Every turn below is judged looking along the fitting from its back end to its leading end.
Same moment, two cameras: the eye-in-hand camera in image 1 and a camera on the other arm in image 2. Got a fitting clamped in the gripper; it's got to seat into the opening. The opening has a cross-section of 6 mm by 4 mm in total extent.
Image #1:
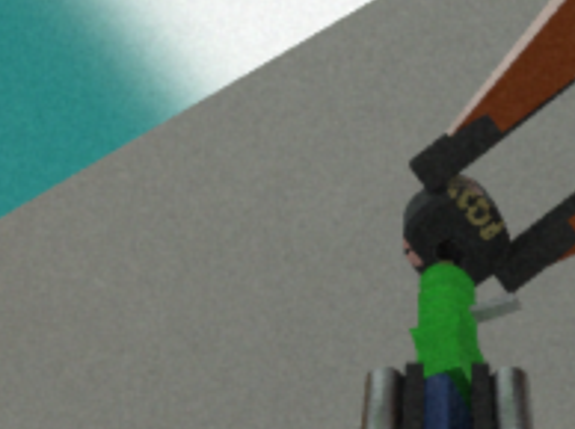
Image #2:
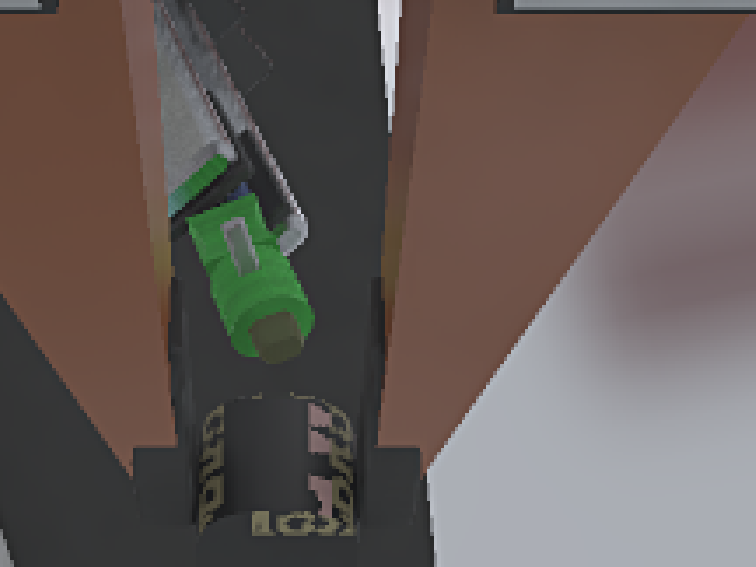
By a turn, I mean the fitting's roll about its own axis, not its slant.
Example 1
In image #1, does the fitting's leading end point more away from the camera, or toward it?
Away

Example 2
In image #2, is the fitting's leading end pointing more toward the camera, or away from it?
Toward

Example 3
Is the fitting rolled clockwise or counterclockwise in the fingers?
Counterclockwise
